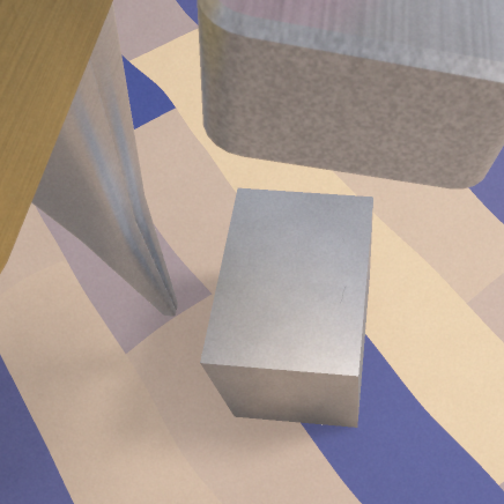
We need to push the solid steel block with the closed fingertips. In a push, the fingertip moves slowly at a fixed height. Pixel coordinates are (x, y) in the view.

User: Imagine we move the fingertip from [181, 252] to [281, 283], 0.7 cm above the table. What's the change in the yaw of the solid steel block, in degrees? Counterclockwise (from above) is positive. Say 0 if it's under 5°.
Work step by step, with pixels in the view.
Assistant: In the view, it goes mostly right.
The center of mass is at [300, 312]. Projected to the push's height, it's at [304, 336].
The push's line passes above the center of mass.
Pushing right, above the center of mass, turns it clockwise.
Answer: -18
